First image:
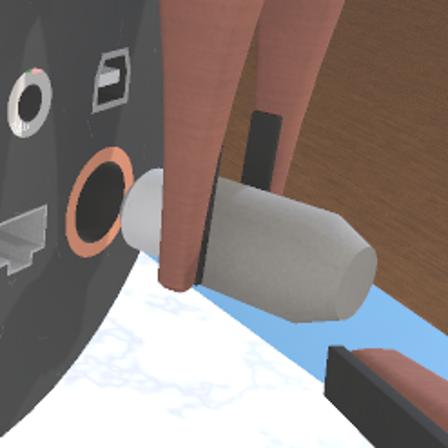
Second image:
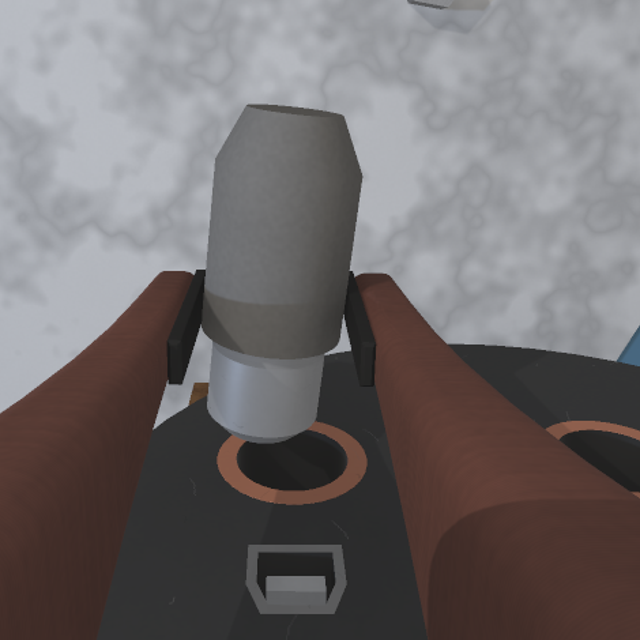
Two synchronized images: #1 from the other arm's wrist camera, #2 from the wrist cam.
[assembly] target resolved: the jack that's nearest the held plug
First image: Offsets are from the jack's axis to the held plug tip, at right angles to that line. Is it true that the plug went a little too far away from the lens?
Yes
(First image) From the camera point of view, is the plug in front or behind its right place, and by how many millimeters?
Behind, 4.1 mm
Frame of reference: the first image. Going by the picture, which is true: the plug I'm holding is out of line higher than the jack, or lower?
higher
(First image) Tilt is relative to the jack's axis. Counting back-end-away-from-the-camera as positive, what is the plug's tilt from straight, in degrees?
-5 degrees
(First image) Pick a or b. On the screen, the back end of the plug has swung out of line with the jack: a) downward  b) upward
a
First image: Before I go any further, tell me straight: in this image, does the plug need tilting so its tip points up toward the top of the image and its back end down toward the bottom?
No
